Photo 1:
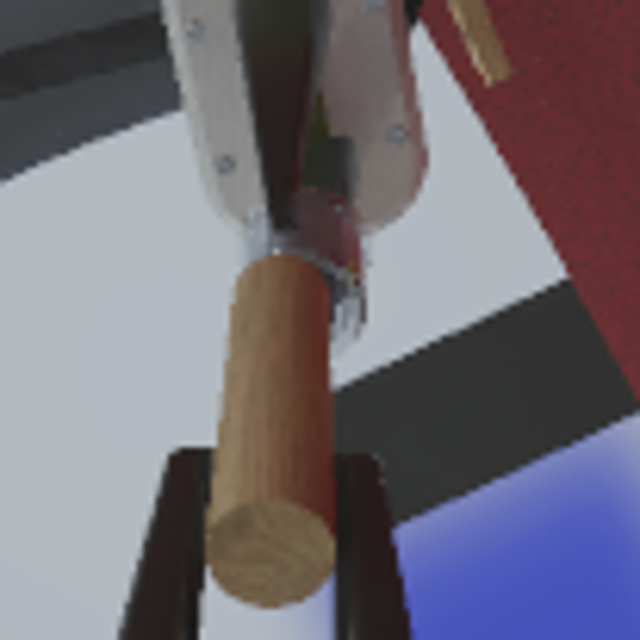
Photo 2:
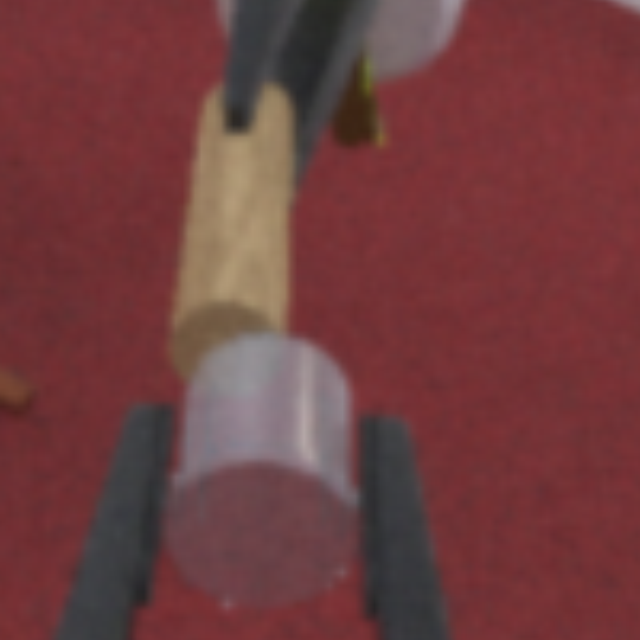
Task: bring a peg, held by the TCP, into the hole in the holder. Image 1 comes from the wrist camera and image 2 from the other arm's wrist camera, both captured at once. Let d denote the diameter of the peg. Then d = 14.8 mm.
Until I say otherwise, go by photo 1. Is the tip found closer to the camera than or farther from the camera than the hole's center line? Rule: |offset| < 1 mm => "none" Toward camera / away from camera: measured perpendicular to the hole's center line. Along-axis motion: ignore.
Closer

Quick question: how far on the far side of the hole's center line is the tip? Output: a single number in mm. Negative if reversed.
-5.0
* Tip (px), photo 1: (280, 298)
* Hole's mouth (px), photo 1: (304, 311)
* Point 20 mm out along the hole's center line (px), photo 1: (304, 366)
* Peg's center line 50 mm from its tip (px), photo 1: (274, 460)
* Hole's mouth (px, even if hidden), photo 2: (268, 399)
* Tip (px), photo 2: (227, 350)
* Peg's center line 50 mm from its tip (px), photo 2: (242, 175)
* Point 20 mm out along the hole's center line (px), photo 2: (272, 316)
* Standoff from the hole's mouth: 6.7 mm
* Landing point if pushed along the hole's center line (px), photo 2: (224, 379)
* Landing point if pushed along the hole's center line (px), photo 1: (281, 281)

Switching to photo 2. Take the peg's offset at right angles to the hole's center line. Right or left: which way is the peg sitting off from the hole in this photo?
left

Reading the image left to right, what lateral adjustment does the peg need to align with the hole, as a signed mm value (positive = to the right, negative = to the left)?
+5.7 mm
